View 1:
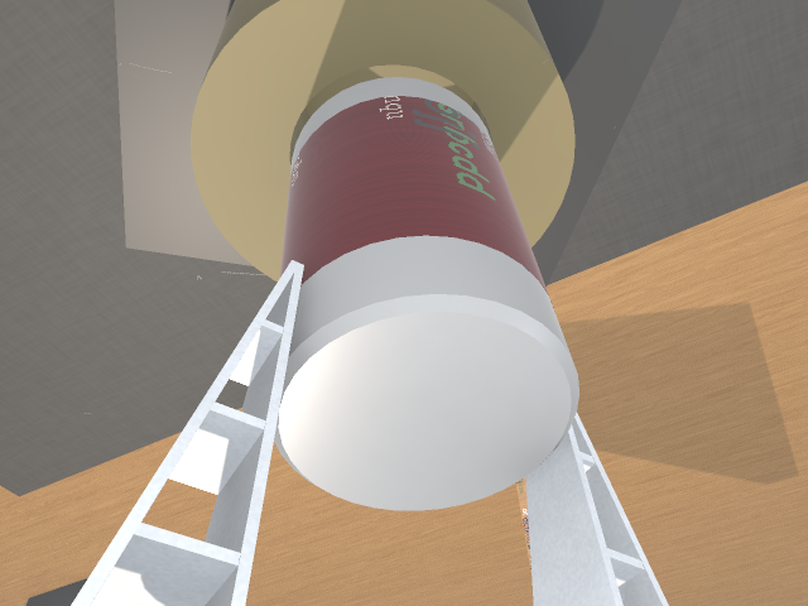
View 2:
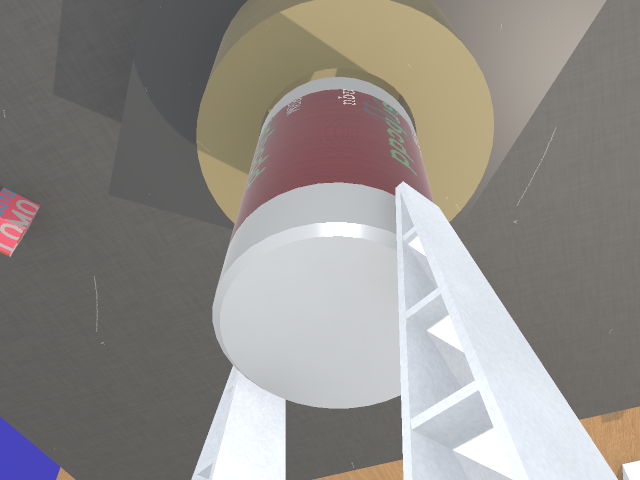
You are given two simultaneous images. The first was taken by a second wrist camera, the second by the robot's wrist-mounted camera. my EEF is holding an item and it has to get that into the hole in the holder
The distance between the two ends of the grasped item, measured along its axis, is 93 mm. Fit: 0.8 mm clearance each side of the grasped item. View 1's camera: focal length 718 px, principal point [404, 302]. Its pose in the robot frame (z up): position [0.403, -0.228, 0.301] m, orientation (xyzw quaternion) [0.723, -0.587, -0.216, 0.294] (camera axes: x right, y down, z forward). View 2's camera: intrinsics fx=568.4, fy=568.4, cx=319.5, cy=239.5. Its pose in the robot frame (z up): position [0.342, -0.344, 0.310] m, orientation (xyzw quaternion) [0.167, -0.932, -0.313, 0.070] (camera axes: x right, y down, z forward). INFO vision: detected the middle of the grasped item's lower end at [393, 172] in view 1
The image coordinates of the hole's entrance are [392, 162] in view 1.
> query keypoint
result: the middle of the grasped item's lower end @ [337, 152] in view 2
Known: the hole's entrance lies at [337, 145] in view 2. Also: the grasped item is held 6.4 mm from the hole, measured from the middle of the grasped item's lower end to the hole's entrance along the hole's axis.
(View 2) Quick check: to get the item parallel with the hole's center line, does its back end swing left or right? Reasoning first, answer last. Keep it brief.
Leading end at [337, 152]
50 mm back along its center line: [336, 228]
If it were straight, that would be at [346, 235]
The difference has a component of 8.7 px left
At about 3.45 px/mm, that's 8.7 / 3.45 = 2.5 mm
Its back end leans asin(2.5 / 50) = 3° that way, so its leading end points right
Final answer: right
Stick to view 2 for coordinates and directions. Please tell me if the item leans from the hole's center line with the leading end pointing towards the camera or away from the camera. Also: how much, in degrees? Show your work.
Leading end at [337, 152]
50 mm back along its center line: [336, 228]
If it were straight, that would be at [346, 235]
The difference has a component of 7.7 px towards the camera
At about 2.76 px/mm, that's 7.7 / 2.76 = 2.8 mm
Its back end leans asin(2.8 / 50) = 3° that way, so its leading end points away from the camera
Final answer: away, 3°
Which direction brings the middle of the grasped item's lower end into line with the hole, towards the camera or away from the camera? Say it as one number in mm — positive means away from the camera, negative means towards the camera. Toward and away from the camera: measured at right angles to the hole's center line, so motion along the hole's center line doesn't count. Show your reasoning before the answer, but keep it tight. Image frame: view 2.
View 2: leading end at [337, 152], hole at [337, 145]
View 1: leading end at [393, 172], hole at [392, 162]
Let g be the gap along the axis, d the offset away from view 2's camera, and s the offset to the right in view 2
s ≈ -0.4 mm
In view 2 it looks 2.6 mm out along the axis: 0.47 g + 0.88 d = 2.6
In view 1 it looks 0.3 mm across the axis (right is positive): -0.97 d + 0.23 s = 0.3
Solving: g = 6.3 mm, d = -0.4 mm
Final answer: 0.4
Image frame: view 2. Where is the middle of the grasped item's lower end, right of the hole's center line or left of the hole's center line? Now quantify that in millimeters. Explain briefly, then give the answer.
Leading end at [337, 152], hole at [337, 145]
Gap along the axis ≈ 6.4 mm
Pushed straight in, it lands at [336, 144]
Its miss has a component of 1.1 px left
Scale that way ≈ 2.7 px/mm
Offset = 1.1 / 2.7 = 0.4 mm
Final answer: left, 0.4 mm
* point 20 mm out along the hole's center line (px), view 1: [393, 202]
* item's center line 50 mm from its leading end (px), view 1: [407, 280]
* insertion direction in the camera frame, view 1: [-0.03, -0.68, 0.73]
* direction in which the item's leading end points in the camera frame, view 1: [-0.07, -0.63, 0.77]
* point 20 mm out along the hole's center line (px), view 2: [340, 172]
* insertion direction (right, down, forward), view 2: [-0.03, -0.61, 0.79]
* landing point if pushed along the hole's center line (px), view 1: [393, 160]
